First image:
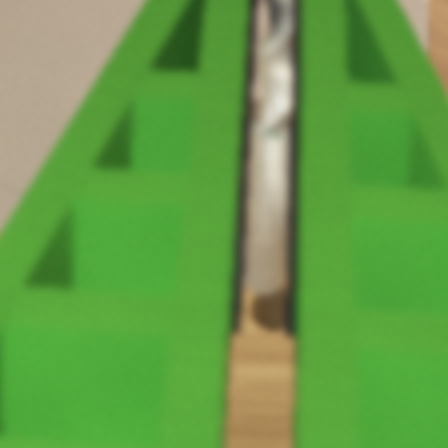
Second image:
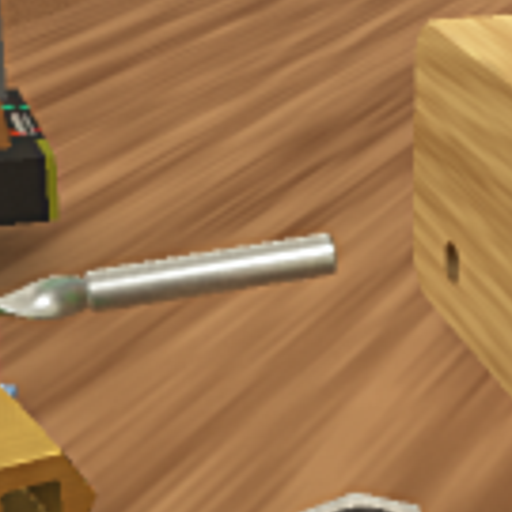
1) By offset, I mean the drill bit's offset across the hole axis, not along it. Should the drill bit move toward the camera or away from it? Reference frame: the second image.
away
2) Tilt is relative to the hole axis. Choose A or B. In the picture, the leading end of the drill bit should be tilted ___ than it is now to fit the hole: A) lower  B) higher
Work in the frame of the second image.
A
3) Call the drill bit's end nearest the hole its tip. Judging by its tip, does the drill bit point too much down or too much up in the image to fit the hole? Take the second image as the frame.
up
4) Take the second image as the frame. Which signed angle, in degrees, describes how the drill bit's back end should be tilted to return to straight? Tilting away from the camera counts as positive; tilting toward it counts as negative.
-9°
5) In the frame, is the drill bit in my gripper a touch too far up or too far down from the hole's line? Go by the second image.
up
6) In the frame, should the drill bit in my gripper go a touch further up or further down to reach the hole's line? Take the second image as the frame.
down
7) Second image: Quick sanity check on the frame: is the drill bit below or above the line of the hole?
Above
